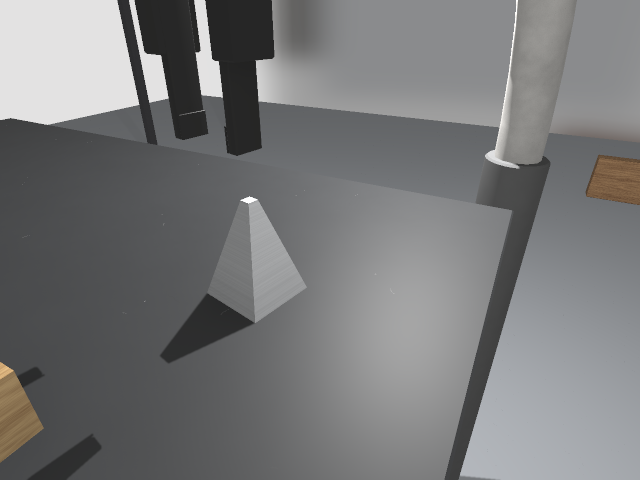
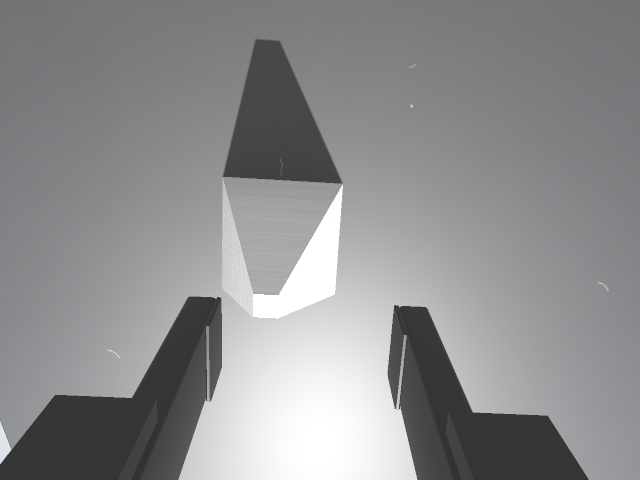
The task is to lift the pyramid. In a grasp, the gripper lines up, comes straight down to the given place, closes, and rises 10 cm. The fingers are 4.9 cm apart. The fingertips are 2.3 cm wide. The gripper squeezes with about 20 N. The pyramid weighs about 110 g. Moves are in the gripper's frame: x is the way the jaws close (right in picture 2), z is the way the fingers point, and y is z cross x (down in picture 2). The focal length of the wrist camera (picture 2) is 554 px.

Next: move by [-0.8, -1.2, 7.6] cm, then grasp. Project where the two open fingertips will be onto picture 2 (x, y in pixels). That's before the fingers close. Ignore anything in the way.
[233, 220] and [351, 226]

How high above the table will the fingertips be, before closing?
5.1 cm

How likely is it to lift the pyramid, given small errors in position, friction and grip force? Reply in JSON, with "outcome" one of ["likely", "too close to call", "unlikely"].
{"outcome": "too close to call"}

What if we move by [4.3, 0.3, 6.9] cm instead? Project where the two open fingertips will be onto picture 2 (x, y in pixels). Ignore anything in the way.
[354, 266] and [472, 271]

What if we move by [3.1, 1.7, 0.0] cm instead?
[326, 389] and [488, 396]

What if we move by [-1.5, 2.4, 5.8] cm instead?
[208, 317] and [330, 323]

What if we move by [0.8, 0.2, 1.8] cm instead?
[255, 312] and [407, 319]
